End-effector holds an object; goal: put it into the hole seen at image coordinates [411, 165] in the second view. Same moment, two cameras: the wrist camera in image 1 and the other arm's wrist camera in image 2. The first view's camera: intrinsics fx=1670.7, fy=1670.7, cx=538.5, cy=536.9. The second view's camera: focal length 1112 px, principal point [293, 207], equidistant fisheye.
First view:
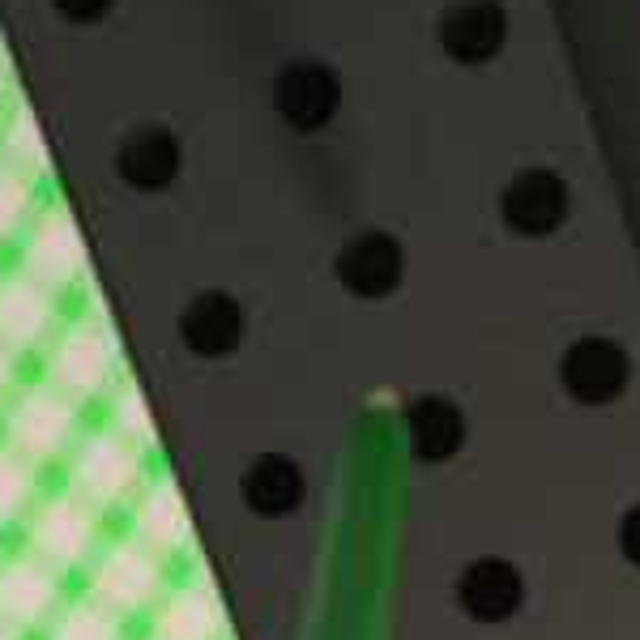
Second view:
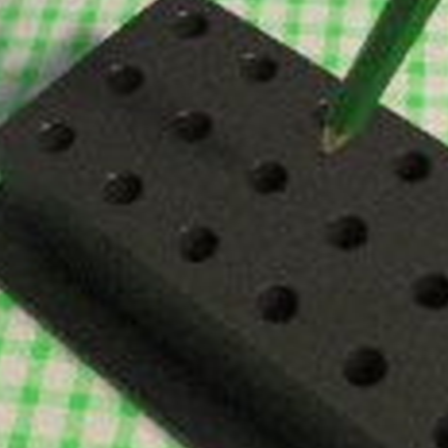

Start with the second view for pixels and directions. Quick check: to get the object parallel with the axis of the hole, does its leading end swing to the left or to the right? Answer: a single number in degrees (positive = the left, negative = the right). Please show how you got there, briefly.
Leading end at [322, 155]
50 mm back along its center line: [378, 60]
If it were straight, that would be at [322, 24]
The difference has a component of 57.9 px to the right
At about 4.38 px/mm, that's 57.9 / 4.38 = 13.2 mm
Its back end leans asin(13.2 / 50) = 15° that way, so its leading end points to the left
=> -15
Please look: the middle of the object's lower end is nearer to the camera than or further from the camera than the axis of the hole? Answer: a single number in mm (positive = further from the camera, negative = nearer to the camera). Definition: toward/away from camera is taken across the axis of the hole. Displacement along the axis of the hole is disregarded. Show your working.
Leading end at [322, 155], hole at [411, 165]
Gap along the axis ≈ 26.1 mm
Pushed straight in, it lands at [322, 211]
Its miss has a component of 50.4 px nearer to the camera
Scale that way ≈ 2.82 px/mm
Offset = 50.4 / 2.82 = 17.9 mm
=> -17.9
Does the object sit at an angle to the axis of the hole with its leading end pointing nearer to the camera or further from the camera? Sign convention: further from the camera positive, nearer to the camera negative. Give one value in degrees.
10
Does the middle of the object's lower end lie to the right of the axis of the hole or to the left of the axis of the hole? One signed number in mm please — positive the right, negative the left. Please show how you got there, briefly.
Leading end at [322, 155], hole at [411, 165]
Gap along the axis ≈ 26.1 mm
Pushed straight in, it lands at [322, 211]
Its miss has a component of 85.8 px to the left
Scale that way ≈ 3.46 px/mm
Offset = 85.8 / 3.46 = 24.8 mm
=> -24.8
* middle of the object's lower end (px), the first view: [385, 384]
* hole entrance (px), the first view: [593, 370]
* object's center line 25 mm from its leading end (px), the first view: [375, 446]
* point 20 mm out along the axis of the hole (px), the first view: [583, 378]
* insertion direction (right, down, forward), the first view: [0.11, -0.16, 0.98]
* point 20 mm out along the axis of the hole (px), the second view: [415, 122]
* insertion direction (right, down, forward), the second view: [0.02, 0.57, 0.82]
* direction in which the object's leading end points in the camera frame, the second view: [-0.23, 0.39, 0.89]
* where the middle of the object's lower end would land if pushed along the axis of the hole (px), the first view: [415, 373]
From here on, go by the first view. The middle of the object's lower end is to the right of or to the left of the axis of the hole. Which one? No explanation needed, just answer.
left
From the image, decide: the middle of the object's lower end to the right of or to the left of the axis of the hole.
left
